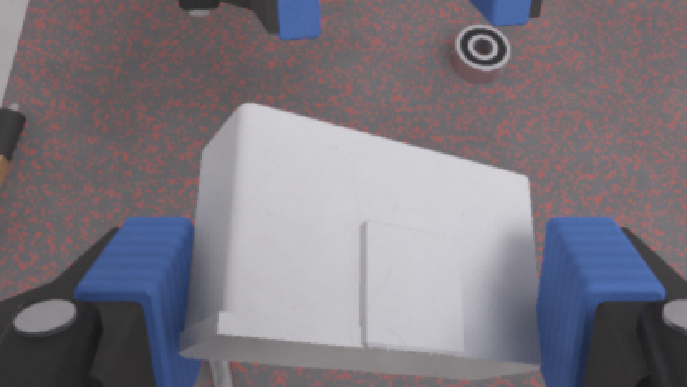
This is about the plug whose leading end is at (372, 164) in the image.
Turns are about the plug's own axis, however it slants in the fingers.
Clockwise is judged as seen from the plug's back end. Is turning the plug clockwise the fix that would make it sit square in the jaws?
No
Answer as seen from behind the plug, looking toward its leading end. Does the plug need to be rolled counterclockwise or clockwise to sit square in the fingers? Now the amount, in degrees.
30° counterclockwise
